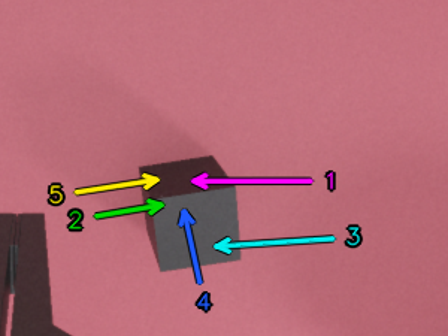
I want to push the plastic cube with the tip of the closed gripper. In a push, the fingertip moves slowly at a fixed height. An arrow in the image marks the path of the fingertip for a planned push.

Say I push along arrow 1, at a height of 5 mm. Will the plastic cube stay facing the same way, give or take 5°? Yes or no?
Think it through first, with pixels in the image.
The push goes from (310, 181) to (193, 181).
In the image, it goes mostly left.
The center of mass is at (187, 211). Projected to the push's height, it's at (181, 198).
The push's line passes above the center of mass.
Pushing left, above the center of mass, turns it counterclockwise.
Answer: No
